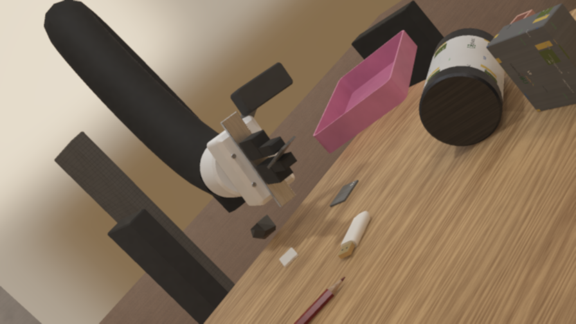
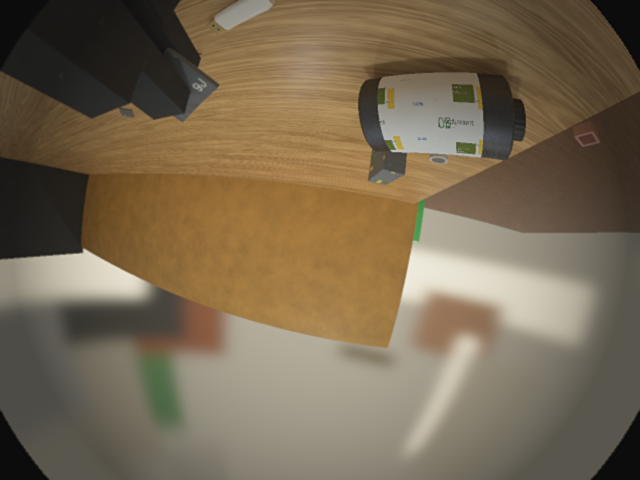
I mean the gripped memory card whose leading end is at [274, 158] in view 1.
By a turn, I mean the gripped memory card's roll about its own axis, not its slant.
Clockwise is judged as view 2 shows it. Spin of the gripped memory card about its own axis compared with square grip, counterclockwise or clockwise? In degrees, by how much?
clockwise, 19°

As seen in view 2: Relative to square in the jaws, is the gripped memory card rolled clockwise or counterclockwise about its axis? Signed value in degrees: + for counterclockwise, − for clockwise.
-19

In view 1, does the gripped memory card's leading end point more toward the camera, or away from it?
toward
